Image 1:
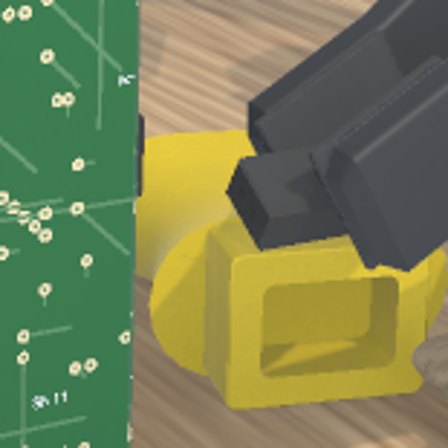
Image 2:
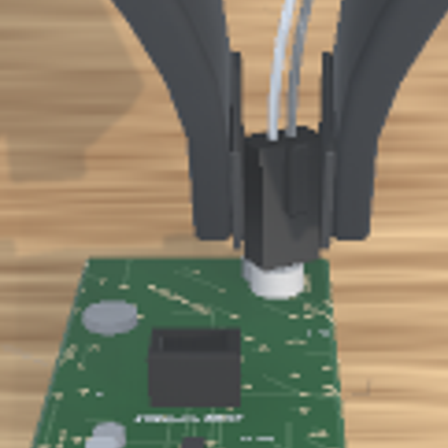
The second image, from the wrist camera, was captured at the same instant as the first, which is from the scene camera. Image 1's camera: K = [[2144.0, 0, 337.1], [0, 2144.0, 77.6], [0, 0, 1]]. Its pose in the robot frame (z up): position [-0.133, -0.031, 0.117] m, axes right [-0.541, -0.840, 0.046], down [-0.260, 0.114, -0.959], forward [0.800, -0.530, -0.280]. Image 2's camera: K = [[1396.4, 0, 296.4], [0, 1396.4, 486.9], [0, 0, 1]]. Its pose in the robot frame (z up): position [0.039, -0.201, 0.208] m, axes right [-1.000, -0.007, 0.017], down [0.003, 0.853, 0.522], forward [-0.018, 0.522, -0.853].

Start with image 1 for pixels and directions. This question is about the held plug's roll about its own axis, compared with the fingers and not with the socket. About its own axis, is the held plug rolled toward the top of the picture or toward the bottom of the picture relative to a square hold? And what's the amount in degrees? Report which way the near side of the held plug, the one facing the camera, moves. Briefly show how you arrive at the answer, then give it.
Across its tip, its midline runs from (230,175) to (264,235)
Square in the fingers, that would run from (227,192) to (268,217)
So it's rolled about 30° toward the bottom of the picture
=> 30 deg down
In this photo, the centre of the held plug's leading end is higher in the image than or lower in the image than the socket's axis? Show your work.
Tip at (247,204), socket at (119,139)
Gap along the axis ≈ 8.6 mm
Pushed straight in, it lands at (169,217)
Its miss has a component of 85.6 px toward the bottom of the picture
Scale that way ≈ 10.21 px/mm
Offset = 85.6 / 10.21 = 8.4 mm
=> lower
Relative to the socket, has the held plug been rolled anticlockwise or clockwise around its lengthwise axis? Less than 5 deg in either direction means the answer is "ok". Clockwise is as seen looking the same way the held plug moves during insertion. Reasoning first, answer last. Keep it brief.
Across its tip, its midline runs from (230,175) to (264,235)
Matched to the socket, that would run from (227,192) to (268,217)
So it's rolled about 30° anticlockwise
=> anticlockwise
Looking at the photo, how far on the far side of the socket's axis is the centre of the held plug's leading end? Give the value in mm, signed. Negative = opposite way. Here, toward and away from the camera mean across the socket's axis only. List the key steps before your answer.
Image 1: tip at (247,204), socket at (119,139)
Image 2: tip at (281,260), socket at (194,340)
Let g be the gap along the axis, d the offset away from image 1's camera, and s the offset downward in image 1
s ≈ 8.4 mm
In image 1 it looks 11.5 mm out along the axis: 0.9 g - 0.44 d + 0.01 s = 11.5
In image 2 it looks 11.1 mm across the axis (right is positive): -0.91 d + 0.42 s = 11.1
Solving: g = 8.6 mm, d = -8.3 mm
=> -8.3
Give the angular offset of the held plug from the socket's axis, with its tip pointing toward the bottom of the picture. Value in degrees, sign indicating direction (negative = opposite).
0
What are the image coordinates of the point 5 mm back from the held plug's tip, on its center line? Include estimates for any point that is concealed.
(290,197)
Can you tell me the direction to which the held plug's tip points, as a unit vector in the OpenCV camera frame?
[-0.84, 0.11, -0.53]
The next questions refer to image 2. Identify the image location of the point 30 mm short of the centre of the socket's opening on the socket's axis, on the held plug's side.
(186,99)
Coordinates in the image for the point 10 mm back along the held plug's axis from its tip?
(281,182)
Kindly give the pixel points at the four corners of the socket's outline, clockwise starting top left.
(162,331), (228,331), (227,349), (160,349)
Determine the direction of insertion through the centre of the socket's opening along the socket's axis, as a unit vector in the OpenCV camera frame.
[-0.01, 0.85, 0.52]
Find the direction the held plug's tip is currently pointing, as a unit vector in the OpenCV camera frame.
[-0.01, 0.85, 0.52]
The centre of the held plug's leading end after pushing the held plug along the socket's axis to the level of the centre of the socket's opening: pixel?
(281,324)
